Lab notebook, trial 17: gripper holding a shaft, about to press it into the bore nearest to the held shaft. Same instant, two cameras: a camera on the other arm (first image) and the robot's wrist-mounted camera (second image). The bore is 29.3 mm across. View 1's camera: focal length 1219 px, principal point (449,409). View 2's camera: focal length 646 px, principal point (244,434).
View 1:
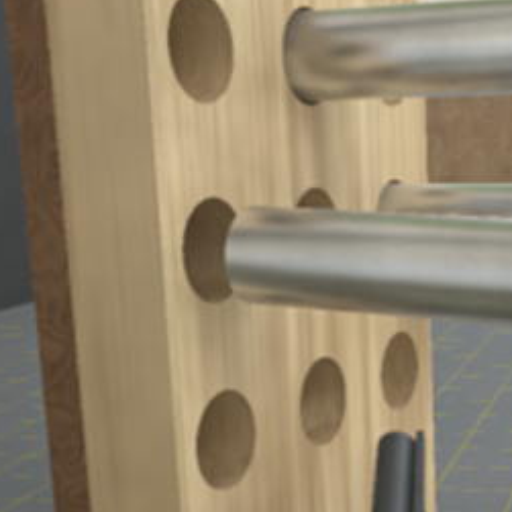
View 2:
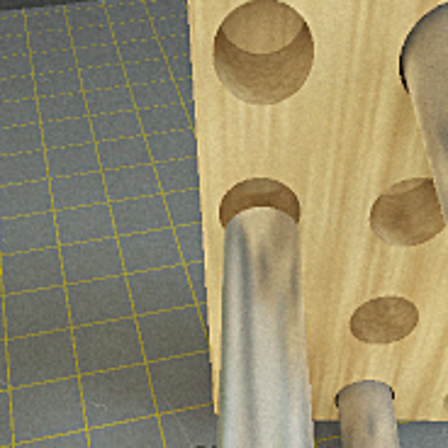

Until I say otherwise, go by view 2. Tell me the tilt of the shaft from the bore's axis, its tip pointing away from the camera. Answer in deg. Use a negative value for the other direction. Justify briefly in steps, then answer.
If it were straight, the shaft would be seen about 39° from end-on
It's seen about 41° from end-on
Its back end leans 41 - 39 = 2° away from the camera, so its tip points towards the camera
Final answer: -2

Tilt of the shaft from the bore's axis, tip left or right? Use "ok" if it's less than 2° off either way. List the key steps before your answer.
Tip at (261,238)
50 mm back along its center line: (263,350)
If it were straight, that would be at (263,346)
The difference has a component of 0.0 px left
At about 3.29 px/mm, that's 0.0 / 3.29 = 0.0 mm
Its back end leans asin(0.0 / 50) = 0° that way
Final answer: ok

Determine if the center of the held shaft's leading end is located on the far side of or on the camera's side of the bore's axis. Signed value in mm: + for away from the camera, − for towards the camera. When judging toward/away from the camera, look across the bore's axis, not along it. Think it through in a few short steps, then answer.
View 2: tip at (261,238), bore at (259,214)
View 1: tip at (253,254), bore at (214,250)
Let g be the gap along the axis, d the offset away from view 2's camera, and s the offset to the right in view 2
s ≈ 0.4 mm
In view 2 it looks 8.1 mm out along the axis: 0.6 g + 0.8 d = 8.1
In view 1 it looks 10.3 mm out along the axis: 0.81 g + 0.09 d + 0.58 s = 10.3
Solving: g = 12.3 mm, d = 0.9 mm
Final answer: 0.9
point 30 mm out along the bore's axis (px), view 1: (308,253)
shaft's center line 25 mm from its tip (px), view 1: (333,260)
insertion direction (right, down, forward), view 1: [-0.91, -0.08, 0.42]
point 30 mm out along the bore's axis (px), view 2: (260,271)
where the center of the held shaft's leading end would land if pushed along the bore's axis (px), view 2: (260,216)
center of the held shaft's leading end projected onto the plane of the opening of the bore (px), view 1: (216,253)

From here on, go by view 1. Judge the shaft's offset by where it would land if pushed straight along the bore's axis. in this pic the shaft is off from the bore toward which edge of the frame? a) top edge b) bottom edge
b

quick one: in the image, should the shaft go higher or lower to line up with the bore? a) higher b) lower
a
